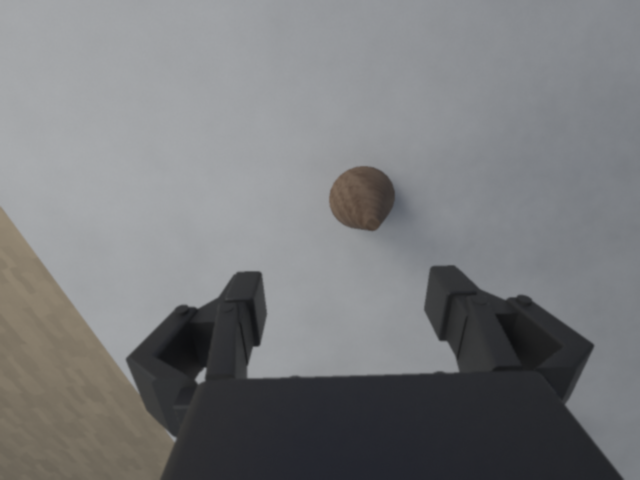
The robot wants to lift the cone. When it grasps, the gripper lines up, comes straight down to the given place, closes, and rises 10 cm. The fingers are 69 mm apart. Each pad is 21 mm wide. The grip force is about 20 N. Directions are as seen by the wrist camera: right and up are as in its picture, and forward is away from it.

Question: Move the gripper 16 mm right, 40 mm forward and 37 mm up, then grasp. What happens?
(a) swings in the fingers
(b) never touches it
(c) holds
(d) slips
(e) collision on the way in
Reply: c

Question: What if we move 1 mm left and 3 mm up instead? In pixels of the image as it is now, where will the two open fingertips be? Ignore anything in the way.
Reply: (263, 285) and (424, 281)

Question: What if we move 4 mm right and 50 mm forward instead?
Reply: (286, 279) and (403, 275)
